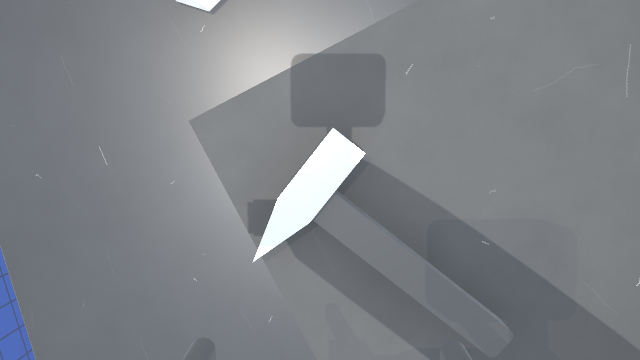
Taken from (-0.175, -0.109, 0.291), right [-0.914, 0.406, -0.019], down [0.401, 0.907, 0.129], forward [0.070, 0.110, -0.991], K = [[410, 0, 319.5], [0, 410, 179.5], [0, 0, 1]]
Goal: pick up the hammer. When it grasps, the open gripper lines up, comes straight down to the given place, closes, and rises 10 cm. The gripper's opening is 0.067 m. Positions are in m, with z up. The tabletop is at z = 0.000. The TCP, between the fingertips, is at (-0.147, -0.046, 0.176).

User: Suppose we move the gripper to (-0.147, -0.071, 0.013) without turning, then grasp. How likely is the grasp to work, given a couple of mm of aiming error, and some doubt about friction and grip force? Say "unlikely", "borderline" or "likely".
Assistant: borderline
